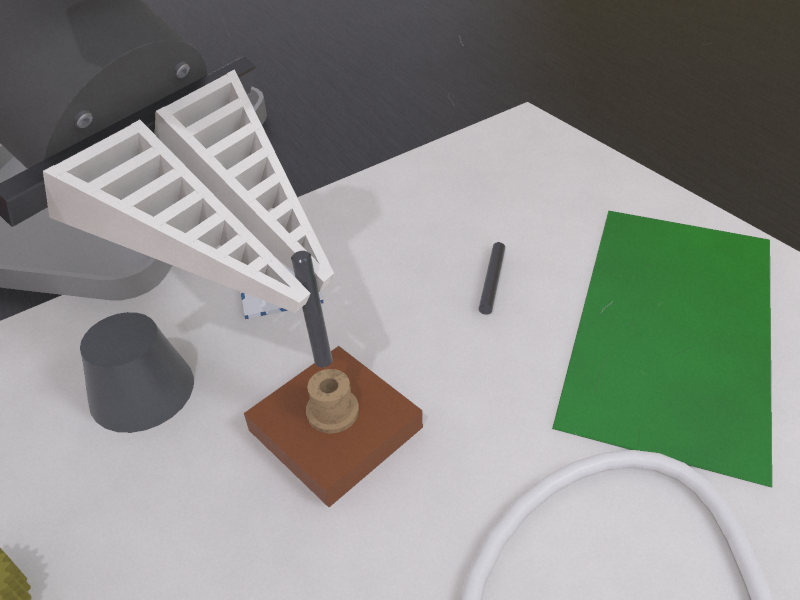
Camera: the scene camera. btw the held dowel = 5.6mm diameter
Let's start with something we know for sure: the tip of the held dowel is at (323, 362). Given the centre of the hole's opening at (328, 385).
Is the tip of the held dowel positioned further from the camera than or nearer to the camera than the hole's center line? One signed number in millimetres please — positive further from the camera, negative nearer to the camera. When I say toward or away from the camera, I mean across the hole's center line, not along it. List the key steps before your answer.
Tip at (323, 362), hole at (328, 385)
Gap along the axis ≈ 10.5 mm
Pushed straight in, it lands at (327, 384)
Its miss has a component of 1.1 px further from the camera
Scale that way ≈ 2.4 px/mm
Offset = 1.1 / 2.4 = 0.5 mm
So: 0.5
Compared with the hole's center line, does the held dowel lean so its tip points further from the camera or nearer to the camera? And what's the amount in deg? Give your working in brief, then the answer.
If it were straight, the held dowel would be seen about 42° from end-on
It's seen about 48° from end-on
Its top leans 48 - 42 = 6° further from the camera, so its tip points nearer to the camera
So: 6 deg nearer
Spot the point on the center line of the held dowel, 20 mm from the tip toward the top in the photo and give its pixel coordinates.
(313, 312)
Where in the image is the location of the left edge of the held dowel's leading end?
(316, 363)
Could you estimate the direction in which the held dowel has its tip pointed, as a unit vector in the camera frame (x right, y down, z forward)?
[0.09, 0.78, 0.61]
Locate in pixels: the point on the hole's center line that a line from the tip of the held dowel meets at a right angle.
(325, 363)
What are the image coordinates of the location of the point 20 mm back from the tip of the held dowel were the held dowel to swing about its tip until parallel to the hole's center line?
(316, 316)
